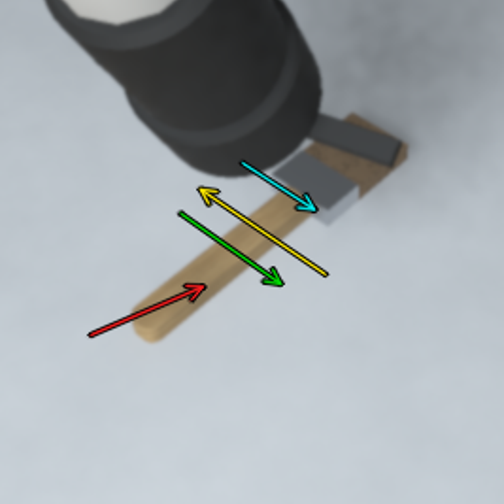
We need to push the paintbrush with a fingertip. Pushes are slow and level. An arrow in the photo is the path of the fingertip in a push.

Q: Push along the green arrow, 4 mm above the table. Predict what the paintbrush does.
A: It slides, and turns counterclockwise by about 25° (seen from above).
